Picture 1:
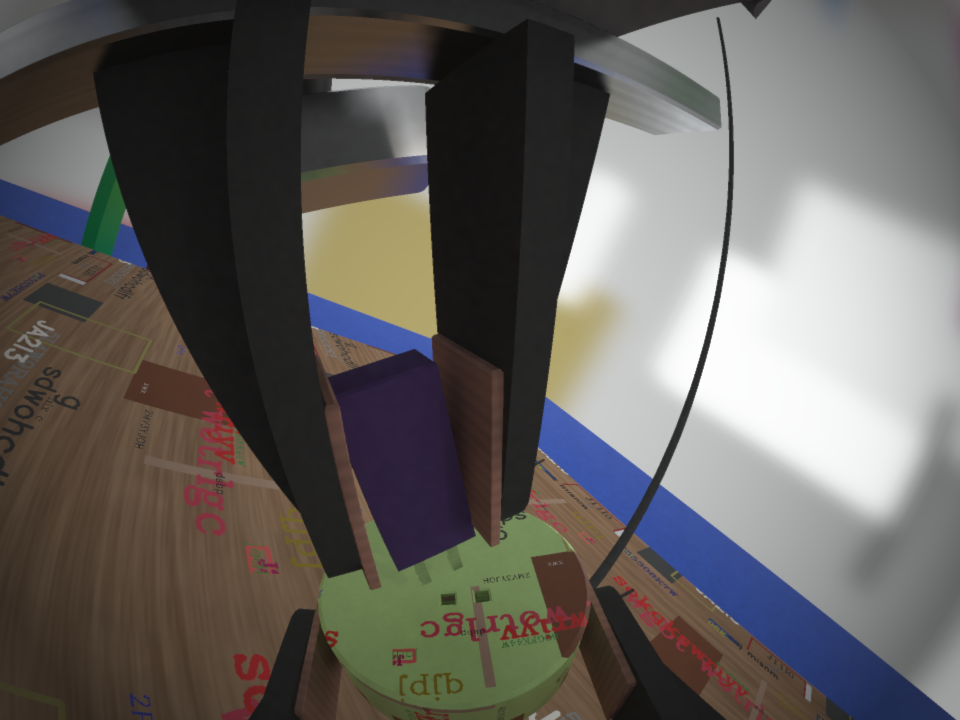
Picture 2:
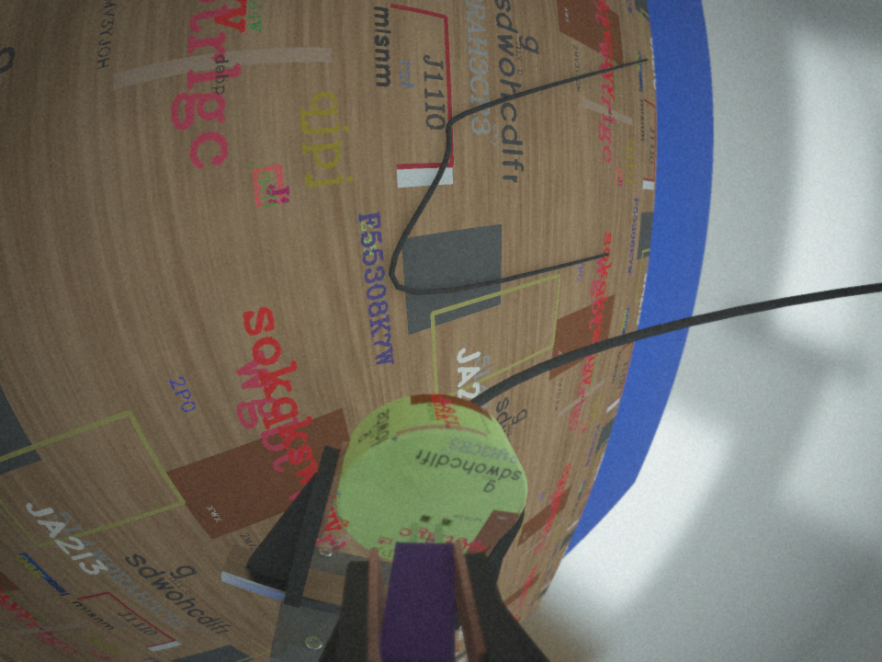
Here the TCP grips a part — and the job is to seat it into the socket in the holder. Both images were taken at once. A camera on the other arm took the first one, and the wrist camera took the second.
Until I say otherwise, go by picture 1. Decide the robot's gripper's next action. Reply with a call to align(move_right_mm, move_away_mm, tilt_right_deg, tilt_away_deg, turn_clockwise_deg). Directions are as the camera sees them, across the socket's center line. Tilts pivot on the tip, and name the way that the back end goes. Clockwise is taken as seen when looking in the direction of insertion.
align(3.2, -2.0, 8, 1, 22)

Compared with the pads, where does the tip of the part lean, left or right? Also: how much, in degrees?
8.0 degrees right

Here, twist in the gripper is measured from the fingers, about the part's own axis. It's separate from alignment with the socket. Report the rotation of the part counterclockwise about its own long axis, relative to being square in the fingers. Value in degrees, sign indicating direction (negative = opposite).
-0.1
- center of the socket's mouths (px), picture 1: (465, 596)
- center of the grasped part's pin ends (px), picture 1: (440, 573)
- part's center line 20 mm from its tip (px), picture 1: (404, 469)
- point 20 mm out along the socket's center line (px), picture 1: (459, 499)
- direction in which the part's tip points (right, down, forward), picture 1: [0.15, 0.92, 0.37]
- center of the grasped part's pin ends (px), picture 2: (427, 525)
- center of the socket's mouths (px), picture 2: (436, 521)
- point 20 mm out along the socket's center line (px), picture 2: (448, 594)
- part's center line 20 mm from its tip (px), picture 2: (421, 603)
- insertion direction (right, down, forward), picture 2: [-0.12, -0.28, 0.95]
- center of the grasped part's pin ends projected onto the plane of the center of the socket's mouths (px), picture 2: (425, 513)
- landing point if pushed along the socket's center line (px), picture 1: (442, 588)
